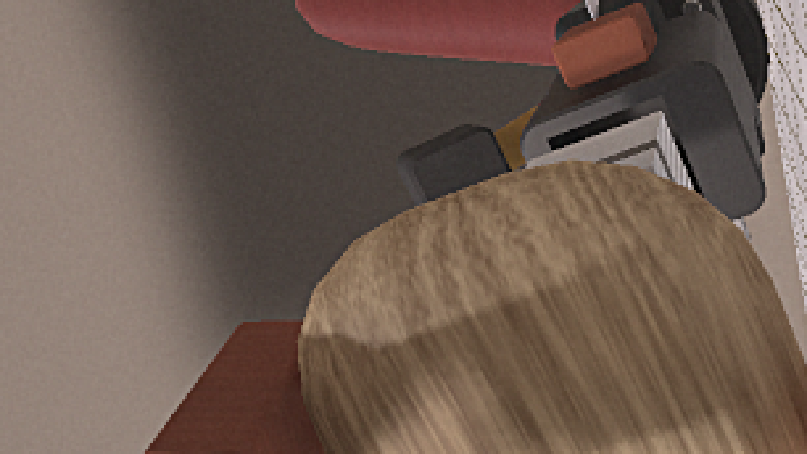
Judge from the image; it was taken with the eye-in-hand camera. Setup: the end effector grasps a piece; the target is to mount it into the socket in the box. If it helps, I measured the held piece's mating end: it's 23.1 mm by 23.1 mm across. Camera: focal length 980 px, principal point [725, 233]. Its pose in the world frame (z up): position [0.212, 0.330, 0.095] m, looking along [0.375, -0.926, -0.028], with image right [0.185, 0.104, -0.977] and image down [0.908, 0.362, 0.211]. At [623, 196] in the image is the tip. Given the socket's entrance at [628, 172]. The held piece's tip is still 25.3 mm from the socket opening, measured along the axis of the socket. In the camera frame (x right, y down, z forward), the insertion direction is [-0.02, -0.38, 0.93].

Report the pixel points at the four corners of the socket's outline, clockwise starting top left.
[546, 139], [661, 95], [707, 205], [596, 246]
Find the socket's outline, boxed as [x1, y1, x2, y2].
[546, 95, 707, 246]
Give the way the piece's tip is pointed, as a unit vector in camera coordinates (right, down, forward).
[-0.02, -0.38, 0.93]
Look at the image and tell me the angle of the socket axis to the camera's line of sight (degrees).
19
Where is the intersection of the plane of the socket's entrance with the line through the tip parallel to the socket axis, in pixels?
[633, 150]
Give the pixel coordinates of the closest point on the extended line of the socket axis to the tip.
[617, 221]
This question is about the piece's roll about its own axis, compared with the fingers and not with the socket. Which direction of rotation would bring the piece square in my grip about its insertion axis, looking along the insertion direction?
Clockwise
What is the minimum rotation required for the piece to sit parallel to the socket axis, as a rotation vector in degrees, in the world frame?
[0, 0, 0]
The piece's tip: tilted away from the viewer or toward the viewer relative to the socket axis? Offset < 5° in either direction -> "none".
none
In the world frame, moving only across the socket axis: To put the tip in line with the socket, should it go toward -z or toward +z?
+z
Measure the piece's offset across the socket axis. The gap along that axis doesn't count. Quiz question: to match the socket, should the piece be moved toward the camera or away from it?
Away from it
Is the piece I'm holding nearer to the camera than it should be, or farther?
It's nearer than it should be.
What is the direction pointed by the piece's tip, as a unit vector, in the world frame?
[0.00, -1.00, -0.09]
